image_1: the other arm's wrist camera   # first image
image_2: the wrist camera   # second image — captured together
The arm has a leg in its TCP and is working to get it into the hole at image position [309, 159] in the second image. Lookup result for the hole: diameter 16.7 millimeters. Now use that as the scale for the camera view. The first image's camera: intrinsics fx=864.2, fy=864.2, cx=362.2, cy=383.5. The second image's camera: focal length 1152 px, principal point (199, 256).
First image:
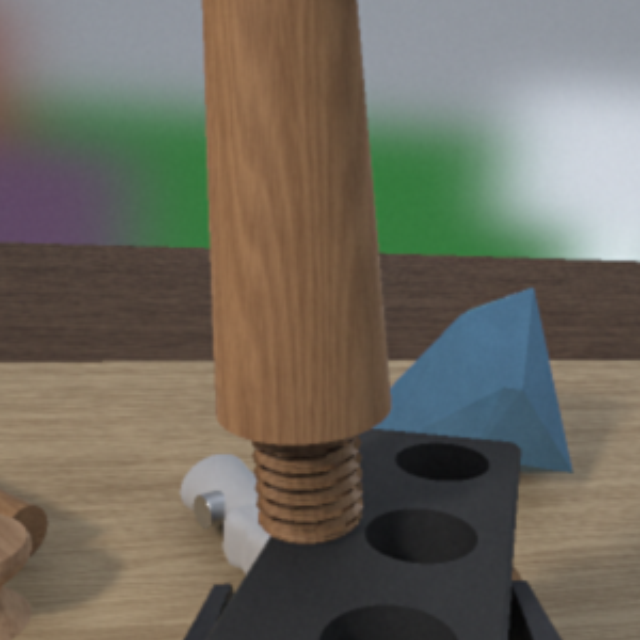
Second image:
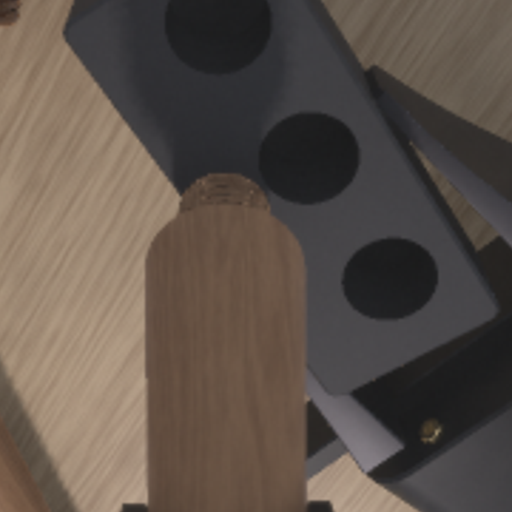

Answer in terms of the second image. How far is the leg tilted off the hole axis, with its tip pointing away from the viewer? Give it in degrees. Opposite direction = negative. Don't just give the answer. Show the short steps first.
Tip at (224, 211)
50 mm back along its center line: (225, 407)
If it were straight, that would be at (226, 385)
The difference has a component of 23.1 px away from the viewer
At about 6.23 px/mm, that's 23.1 / 6.23 = 3.7 mm
Its back end leans asin(3.7 / 50) = 4° that way, so its tip points toward the viewer
Final answer: -4
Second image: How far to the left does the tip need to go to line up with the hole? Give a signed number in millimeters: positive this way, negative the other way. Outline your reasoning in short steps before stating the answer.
Tip at (224, 211), hole at (309, 159)
Gap along the axis ≈ 0.7 mm
Pushed straight in, it lands at (224, 209)
Its miss has a component of 89.0 px to the left
Scale that way ≈ 6.02 px/mm
Offset = 89.0 / 6.02 = 14.8 mm
Final answer: -14.8
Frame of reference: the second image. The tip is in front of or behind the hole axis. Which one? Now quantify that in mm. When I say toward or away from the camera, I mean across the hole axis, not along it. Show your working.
The second image: tip at (224, 211), hole at (309, 159)
The first image: tip at (310, 517), hole at (421, 534)
Let g be the gap along the axis, d the offset away from the second image's camera, and s the offset to the right in the second image
s ≈ -14.8 mm
In the second image it looks 6.1 mm out along the axis: 0.42 g + 0.9 d + 0.08 s = 6.1
In the first image it looks 1.4 mm out along the axis: 0.88 g - 0.4 d - 0.26 s = 1.4
Solving: g = 0.7 mm, d = 7.7 mm
Final answer: 7.7 mm behind
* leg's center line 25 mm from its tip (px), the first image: (301, 361)
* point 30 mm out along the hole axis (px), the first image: (431, 338)
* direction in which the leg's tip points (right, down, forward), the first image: [0.03, 0.93, 0.37]
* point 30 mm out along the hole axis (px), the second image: (324, 246)
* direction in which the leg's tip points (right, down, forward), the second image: [0.01, -0.55, 0.83]
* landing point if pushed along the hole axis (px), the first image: (310, 521)
